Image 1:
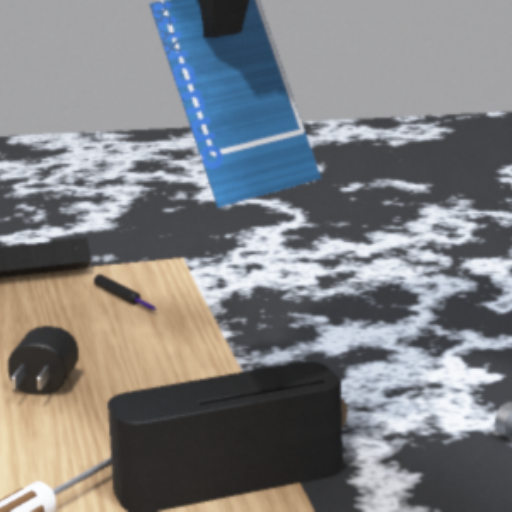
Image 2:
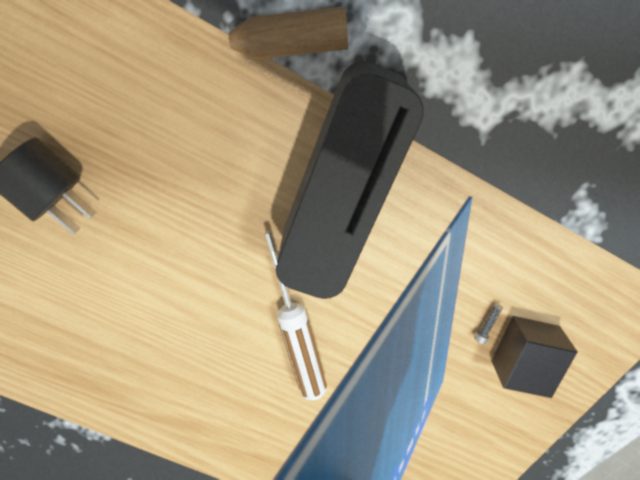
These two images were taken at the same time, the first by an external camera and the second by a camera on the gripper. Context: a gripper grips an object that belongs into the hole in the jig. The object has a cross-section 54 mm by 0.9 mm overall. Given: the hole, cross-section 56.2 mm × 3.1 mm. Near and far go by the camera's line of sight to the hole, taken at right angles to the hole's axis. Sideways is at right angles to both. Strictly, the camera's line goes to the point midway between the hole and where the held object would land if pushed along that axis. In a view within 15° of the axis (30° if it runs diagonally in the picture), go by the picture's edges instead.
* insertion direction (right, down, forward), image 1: [0.04, 0.98, 0.21]
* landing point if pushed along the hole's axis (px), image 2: [407, 180]
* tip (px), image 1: [271, 192]
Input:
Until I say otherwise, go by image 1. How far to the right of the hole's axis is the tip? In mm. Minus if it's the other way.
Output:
6.6
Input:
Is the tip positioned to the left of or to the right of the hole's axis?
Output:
right
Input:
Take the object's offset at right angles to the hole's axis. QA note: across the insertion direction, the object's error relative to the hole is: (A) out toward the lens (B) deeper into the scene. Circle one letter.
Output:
A
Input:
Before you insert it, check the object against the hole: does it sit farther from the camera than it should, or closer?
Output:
Closer
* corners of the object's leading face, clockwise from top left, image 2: [468, 201], [472, 202], [444, 376], [441, 375]
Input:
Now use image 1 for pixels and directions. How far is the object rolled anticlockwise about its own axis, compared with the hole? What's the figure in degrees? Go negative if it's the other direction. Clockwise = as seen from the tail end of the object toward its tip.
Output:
19.4
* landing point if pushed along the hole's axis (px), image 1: [278, 402]
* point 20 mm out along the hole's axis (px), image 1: [260, 346]
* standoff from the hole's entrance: 90.1 mm
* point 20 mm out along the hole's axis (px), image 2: [379, 191]
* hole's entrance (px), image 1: [262, 391]
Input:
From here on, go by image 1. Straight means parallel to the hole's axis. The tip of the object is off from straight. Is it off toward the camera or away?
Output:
toward
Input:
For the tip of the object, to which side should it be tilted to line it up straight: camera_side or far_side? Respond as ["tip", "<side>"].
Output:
["tip", "far_side"]
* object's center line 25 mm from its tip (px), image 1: [251, 134]
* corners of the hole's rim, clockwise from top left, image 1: [198, 401], [322, 379], [325, 381], [200, 404]
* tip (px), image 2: [455, 296]
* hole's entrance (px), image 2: [375, 174]
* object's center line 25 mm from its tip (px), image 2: [426, 352]
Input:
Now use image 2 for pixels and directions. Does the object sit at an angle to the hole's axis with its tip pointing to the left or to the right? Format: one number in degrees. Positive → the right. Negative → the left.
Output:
24.1
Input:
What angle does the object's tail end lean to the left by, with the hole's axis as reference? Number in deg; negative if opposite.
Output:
24.1
